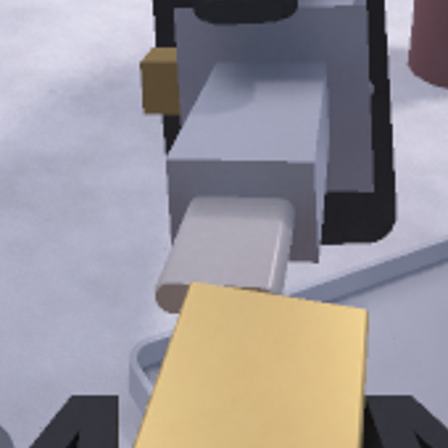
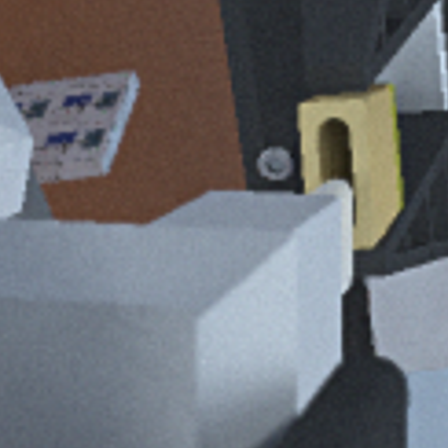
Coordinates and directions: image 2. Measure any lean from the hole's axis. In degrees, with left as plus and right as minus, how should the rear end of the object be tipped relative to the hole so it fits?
-7°

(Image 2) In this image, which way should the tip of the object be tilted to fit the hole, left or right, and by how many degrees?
Left, 7 degrees

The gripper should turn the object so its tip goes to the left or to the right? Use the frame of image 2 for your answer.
So the tip goes to the left.

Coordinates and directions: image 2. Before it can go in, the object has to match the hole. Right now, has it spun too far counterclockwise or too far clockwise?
clockwise

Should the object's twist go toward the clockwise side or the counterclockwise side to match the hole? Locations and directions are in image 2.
counterclockwise

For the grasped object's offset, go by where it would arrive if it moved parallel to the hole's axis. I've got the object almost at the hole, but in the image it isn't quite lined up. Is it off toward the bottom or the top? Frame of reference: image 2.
bottom

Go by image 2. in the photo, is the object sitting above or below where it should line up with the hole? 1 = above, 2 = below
2

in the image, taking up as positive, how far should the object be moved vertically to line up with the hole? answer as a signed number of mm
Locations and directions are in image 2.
+5.4 mm

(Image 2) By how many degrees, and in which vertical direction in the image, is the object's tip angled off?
3° up

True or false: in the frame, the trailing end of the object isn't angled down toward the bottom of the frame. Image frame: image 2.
False

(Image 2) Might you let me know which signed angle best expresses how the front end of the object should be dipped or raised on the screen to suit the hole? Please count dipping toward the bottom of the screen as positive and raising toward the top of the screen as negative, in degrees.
+3°
